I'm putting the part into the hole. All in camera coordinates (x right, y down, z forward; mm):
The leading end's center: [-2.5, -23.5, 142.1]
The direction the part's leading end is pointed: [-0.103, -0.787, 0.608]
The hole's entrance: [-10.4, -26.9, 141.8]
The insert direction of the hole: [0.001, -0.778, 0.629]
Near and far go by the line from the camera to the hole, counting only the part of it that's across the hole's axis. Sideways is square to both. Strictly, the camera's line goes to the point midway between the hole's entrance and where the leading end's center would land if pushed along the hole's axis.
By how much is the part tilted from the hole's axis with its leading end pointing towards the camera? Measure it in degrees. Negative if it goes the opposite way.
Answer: +1

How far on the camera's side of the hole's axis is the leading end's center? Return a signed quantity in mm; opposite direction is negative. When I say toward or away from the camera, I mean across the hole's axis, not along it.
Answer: -1.8

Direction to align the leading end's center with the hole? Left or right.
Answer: left

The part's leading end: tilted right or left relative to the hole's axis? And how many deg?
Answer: left, 6°
